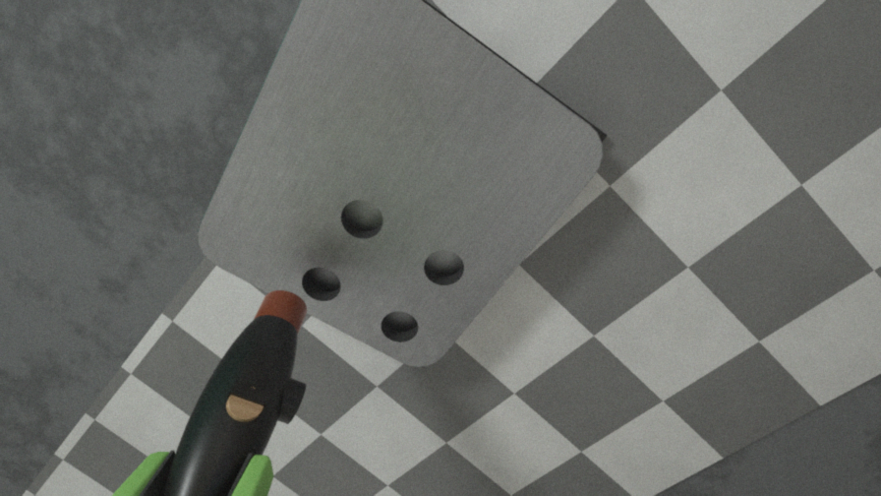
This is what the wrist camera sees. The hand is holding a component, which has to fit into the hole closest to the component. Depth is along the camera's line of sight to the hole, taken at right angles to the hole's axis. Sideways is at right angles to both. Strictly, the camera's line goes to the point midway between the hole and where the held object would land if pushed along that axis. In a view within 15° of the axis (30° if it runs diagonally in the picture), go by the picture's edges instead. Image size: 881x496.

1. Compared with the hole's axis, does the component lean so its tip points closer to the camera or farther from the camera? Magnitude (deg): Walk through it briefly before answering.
If it were straight, the component would be seen about 38° from end-on
It's seen about 53° from end-on
Its back end leans 53 - 38 = 15° farther from the camera, so its tip points closer to the camera
Answer: Closer, 15°
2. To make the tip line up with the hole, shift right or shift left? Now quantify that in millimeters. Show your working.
Tip at (286, 304), hole at (321, 284)
Gap along the axis ≈ 20.5 mm
Pushed straight in, it lands at (302, 277)
Its miss has a component of 19.7 px left
Scale that way ≈ 2.42 px/mm
Offset = 19.7 / 2.42 = 8.1 mm
Answer: Right, 8.1 mm
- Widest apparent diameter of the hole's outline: 40 px
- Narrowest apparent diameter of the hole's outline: 33 px
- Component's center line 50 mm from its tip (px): (229, 430)
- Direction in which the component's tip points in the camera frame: [0.07, -0.65, 0.76]
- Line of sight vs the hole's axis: 34°
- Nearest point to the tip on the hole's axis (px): (307, 311)
